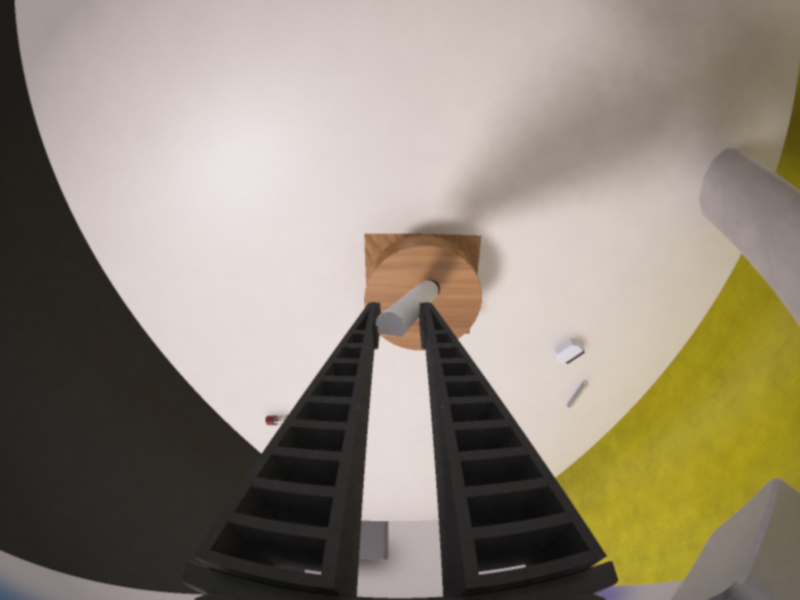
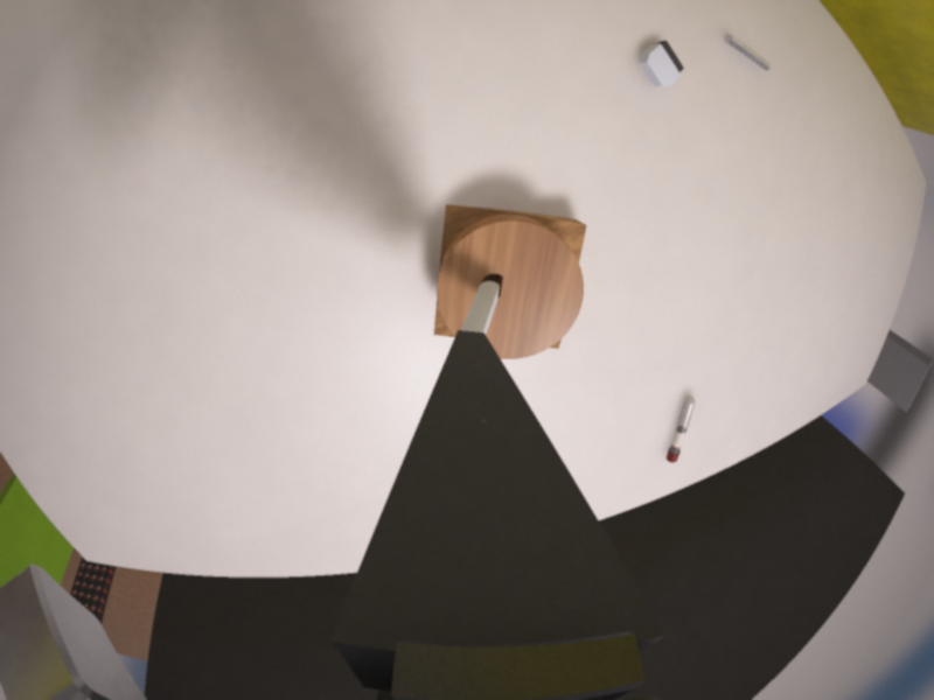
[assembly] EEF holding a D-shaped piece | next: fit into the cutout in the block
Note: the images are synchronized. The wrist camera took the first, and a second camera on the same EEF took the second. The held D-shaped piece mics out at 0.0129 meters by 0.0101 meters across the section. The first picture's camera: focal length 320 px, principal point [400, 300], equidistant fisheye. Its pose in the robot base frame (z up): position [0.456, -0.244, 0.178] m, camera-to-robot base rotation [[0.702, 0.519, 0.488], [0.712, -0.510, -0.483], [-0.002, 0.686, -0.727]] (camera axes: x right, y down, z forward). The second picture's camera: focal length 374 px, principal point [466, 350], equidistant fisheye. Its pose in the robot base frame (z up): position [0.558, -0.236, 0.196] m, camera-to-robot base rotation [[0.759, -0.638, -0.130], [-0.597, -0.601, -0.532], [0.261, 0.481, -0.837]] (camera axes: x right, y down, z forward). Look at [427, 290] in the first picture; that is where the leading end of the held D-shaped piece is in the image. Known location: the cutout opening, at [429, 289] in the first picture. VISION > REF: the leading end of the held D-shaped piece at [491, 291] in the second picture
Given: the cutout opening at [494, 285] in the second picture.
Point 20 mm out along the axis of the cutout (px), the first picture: [432, 304]
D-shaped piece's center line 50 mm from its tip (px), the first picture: [404, 312]
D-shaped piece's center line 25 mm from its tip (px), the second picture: [479, 323]
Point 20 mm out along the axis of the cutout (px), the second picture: [496, 299]
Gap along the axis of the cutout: 4.9 mm
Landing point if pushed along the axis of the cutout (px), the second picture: [490, 288]
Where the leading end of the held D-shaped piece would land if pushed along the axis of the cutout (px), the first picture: [427, 287]
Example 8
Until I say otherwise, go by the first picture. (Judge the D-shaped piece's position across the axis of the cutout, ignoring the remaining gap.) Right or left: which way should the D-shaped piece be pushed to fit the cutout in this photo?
It should be pushed to the right.
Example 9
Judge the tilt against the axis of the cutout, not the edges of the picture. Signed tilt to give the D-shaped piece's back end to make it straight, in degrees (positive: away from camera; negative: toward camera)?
+16.2°
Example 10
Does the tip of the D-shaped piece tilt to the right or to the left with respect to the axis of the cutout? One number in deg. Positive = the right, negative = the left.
14.5
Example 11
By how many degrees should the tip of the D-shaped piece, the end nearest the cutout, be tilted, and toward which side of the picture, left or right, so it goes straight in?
14.5° to the left
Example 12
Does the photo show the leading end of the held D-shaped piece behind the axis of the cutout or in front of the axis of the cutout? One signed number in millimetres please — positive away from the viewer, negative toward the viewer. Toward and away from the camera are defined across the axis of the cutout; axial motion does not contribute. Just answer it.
-1.9
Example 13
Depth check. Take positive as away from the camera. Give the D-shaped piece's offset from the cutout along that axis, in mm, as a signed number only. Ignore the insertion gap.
-1.9
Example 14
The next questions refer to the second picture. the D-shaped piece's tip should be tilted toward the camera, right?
no
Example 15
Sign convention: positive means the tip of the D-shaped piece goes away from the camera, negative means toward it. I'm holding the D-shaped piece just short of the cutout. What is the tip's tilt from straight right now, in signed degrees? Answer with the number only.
-13.8
